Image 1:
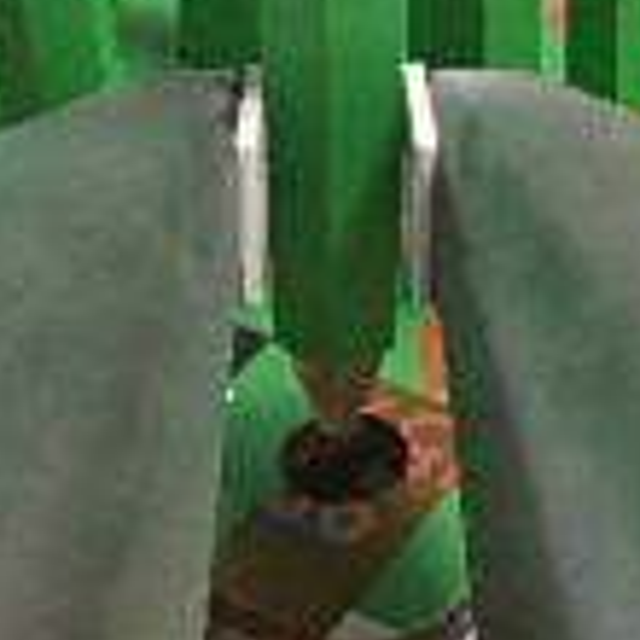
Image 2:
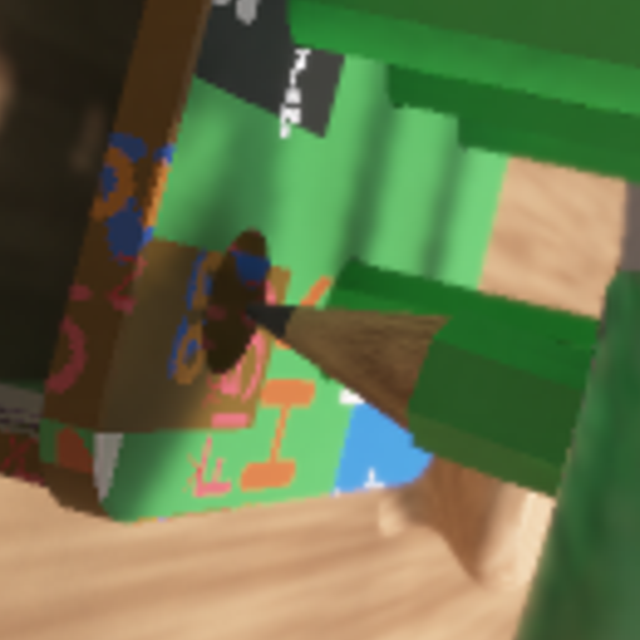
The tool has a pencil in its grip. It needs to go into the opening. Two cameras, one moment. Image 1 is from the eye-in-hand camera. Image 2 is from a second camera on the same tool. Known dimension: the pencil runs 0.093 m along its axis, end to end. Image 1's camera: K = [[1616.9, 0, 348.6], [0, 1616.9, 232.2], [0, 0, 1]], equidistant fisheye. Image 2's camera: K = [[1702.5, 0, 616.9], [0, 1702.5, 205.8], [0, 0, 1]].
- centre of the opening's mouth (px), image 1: [344, 456]
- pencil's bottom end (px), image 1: [337, 454]
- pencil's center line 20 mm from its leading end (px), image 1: [336, 281]
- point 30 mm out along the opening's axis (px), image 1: [314, 168]
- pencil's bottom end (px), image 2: [248, 309]
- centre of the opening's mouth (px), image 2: [237, 301]
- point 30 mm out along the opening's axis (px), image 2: [614, 392]
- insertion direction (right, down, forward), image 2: [-0.96, -0.21, 0.18]
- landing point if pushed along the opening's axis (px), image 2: [230, 304]
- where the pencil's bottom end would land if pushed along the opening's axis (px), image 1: [339, 466]

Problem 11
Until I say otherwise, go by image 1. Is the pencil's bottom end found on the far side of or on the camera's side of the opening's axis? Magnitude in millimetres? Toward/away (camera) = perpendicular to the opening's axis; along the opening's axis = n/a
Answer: 1.2 mm to the camera's side

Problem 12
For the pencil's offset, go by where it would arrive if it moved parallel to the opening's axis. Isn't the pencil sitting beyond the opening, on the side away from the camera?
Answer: No

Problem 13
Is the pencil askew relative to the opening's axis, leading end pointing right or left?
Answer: left

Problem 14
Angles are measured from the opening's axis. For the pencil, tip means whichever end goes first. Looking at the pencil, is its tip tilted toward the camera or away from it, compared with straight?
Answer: away

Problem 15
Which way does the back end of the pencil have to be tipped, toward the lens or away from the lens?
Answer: Away from the lens

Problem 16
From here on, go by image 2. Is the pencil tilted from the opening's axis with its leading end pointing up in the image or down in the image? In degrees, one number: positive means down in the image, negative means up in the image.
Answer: -6

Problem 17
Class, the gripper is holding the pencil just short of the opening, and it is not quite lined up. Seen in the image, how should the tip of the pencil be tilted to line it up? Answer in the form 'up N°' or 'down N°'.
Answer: down 6°
